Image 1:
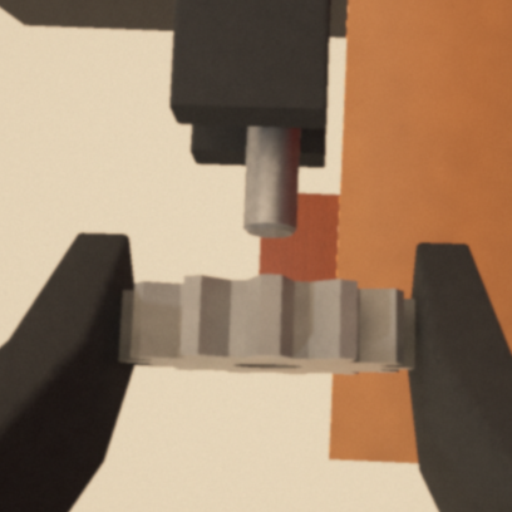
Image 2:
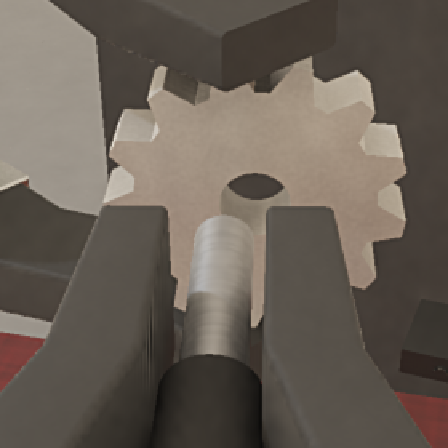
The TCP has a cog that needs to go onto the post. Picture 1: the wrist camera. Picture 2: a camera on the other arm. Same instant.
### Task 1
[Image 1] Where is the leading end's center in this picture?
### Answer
(270, 298)
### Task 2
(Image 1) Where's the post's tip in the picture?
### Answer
(269, 233)
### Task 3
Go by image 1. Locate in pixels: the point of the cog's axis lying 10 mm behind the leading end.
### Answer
(268, 365)
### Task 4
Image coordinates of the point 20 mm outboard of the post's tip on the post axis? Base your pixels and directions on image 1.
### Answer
(264, 368)
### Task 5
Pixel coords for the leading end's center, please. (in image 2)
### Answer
(255, 204)
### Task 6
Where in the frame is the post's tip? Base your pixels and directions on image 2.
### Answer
(224, 238)
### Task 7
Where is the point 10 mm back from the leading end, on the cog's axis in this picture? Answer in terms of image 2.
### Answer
(256, 171)
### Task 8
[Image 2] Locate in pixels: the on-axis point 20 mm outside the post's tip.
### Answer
(230, 166)
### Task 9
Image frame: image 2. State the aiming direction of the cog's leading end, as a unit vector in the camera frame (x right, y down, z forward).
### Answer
[-0.03, 0.52, -0.85]
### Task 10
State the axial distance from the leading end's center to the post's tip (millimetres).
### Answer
9.2 mm
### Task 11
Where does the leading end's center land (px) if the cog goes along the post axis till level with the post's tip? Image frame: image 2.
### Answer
(253, 239)
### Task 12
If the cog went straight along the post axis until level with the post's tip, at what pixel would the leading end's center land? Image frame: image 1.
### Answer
(272, 238)
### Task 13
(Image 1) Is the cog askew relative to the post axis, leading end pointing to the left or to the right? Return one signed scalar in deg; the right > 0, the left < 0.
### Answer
-0.5
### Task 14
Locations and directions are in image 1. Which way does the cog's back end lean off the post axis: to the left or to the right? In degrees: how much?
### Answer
right, 0.5°
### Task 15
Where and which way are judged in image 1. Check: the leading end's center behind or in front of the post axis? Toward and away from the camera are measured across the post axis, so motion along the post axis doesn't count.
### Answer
behind
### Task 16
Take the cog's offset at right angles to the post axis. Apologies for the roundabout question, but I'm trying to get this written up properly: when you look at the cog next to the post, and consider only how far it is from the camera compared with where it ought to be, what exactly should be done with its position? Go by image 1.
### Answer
Move it closer to the camera
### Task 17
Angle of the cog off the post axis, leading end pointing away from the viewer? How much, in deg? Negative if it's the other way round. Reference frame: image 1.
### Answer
0.0
